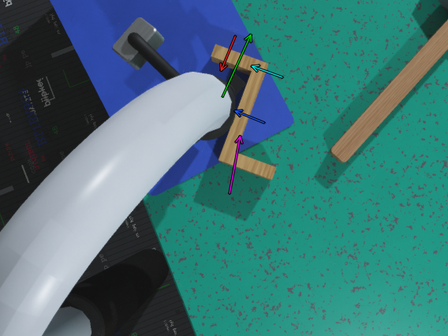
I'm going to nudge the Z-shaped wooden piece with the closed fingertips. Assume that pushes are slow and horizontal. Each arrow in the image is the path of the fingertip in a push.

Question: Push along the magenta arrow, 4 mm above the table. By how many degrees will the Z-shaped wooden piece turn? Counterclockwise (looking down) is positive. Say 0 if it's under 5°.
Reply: 0
